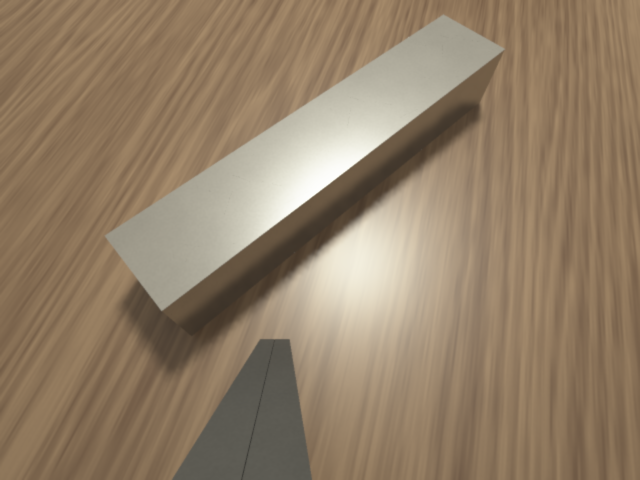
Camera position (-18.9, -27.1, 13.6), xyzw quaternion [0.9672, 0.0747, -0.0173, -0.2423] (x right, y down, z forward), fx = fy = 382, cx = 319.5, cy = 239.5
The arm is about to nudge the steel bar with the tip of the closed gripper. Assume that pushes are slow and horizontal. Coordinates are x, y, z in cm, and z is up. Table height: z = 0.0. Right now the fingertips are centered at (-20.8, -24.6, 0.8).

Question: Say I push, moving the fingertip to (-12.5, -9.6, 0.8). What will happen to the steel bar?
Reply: It slides along with almost no turn.

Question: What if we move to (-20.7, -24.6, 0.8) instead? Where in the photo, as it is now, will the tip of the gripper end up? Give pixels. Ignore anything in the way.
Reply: (277, 347)

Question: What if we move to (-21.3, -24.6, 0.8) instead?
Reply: (260, 345)
